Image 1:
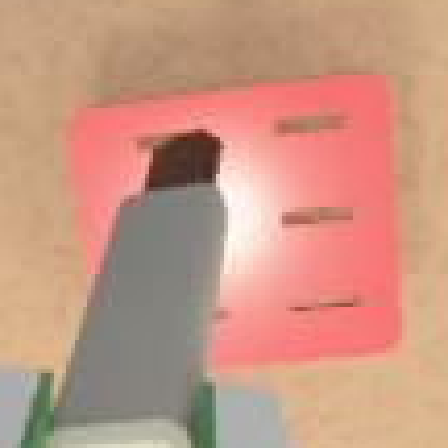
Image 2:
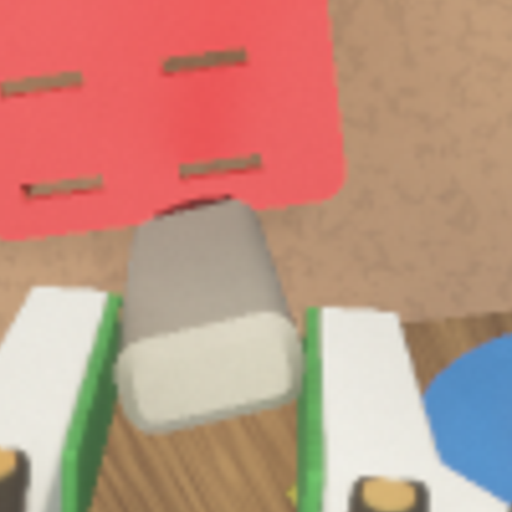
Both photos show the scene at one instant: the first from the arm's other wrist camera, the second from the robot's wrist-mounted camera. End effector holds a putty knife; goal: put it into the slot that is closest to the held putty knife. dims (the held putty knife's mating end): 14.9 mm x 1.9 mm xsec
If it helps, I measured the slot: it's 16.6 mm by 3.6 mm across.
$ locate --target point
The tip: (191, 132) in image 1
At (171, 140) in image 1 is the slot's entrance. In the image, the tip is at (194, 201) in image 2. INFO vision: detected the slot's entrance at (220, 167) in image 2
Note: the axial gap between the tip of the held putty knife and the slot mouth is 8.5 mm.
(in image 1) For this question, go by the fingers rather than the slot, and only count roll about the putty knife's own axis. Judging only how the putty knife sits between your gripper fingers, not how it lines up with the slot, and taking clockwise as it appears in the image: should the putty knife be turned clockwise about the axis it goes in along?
Yes

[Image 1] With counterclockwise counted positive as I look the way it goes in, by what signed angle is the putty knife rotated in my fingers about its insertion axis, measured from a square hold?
16°

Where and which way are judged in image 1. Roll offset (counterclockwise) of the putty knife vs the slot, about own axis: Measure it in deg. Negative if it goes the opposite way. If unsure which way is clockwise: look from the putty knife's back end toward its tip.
4

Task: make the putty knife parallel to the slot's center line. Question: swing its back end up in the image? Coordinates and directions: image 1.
yes

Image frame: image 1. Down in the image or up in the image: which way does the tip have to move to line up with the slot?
down

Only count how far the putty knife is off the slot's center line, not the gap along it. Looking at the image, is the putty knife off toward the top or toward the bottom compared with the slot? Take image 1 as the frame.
It's off toward the top of the image.

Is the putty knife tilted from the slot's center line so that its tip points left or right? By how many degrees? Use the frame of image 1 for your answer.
right, 3°

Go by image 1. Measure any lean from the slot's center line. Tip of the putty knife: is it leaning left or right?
Right.

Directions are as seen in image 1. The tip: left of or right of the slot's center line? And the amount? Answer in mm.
right, 5 mm
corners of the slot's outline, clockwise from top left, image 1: (134, 137), (206, 128), (208, 143), (136, 152)
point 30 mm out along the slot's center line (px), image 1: (162, 173)
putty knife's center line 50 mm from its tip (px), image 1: (165, 248)
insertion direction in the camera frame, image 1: [0.12, -0.39, 0.91]
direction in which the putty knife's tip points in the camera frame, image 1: [0.16, -0.57, 0.80]
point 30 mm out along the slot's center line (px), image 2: (218, 229)
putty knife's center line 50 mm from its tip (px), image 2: (199, 260)
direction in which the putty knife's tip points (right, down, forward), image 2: [-0.01, -0.21, 0.98]
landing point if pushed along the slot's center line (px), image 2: (195, 185)
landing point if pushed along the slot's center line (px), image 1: (193, 124)

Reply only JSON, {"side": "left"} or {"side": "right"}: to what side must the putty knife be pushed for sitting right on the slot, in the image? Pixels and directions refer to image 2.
{"side": "right"}

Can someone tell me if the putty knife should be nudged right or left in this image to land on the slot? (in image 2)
It should be nudged right.
